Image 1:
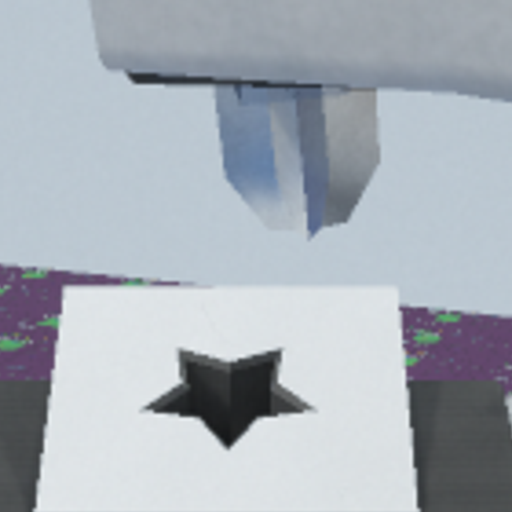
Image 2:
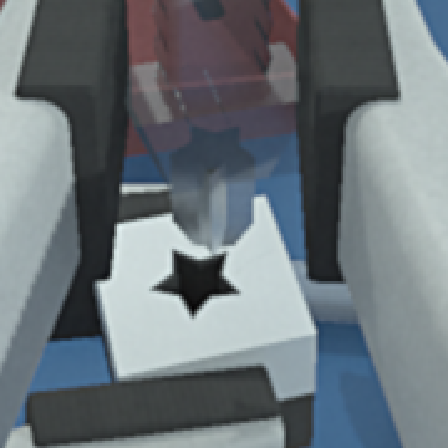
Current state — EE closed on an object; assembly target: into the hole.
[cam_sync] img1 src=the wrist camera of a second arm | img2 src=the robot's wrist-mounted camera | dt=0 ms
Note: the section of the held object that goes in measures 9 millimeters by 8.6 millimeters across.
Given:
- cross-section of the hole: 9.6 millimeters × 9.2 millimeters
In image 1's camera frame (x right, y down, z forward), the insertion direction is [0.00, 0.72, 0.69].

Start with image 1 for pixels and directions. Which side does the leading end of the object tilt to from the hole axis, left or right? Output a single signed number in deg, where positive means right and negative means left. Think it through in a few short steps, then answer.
Leading end at (307, 220)
10 mm back along its center line: (292, 64)
If it were straight, that would be at (310, 67)
The difference has a component of 18.0 px left
At about 17.75 px/mm, that's 18.0 / 17.75 = 1.0 mm
Its rear end leans asin(1.0 / 10) = 6° that way, so its leading end points right
Final answer: +6
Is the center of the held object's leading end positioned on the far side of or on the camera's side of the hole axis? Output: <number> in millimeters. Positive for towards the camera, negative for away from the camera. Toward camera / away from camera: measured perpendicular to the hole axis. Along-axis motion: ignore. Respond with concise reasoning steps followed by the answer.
Image 1: leading end at (307, 220), hole at (229, 392)
Image 2: leading end at (213, 240), hole at (196, 280)
Let g be the gap along the axis, d the offset away from image 1's camera, and s the offset to the right in image 1
s ≈ 4.8 mm
In image 1 it looks 10.2 mm out along the axis: 0.79 g + 0.61 d - 0.02 s = 10.2
In image 2 it looks 2.2 mm across the axis (right is positive): 0.99 d + 0.17 s = 2.2
Solving: g = 12.0 mm, d = 1.4 mm
Final answer: -1.4
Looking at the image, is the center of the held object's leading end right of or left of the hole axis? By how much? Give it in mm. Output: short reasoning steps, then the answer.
Leading end at (307, 220), hole at (229, 392)
Gap along the axis ≈ 12.0 mm
Pushed straight in, it lands at (304, 379)
Its miss has a component of 75.2 px right
Scale that way ≈ 15.6 px/mm
Offset = 75.2 / 15.6 = 4.8 mm
Final answer: Right, 4.8 mm
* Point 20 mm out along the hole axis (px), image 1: (225, 110)
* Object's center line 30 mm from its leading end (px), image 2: (212, 14)
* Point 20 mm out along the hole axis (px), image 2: (189, 163)
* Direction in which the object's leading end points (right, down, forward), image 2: [0.00, 0.83, 0.55]
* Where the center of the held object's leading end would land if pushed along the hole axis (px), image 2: (216, 308)
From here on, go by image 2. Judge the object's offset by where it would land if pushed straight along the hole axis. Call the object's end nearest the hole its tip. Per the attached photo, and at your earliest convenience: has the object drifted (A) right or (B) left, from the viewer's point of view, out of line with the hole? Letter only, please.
A
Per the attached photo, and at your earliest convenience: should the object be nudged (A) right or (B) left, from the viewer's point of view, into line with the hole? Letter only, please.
B
